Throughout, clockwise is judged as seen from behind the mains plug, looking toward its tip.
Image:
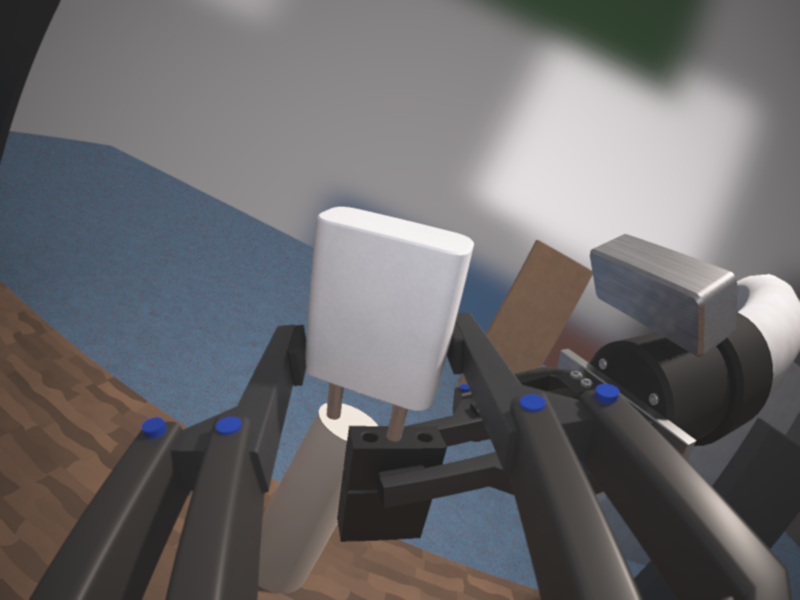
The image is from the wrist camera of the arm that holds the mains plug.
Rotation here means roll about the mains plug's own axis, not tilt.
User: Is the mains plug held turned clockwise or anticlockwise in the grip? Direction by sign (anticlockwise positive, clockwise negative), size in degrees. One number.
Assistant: -23

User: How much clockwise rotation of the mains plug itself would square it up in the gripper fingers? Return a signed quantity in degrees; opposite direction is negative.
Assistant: -23
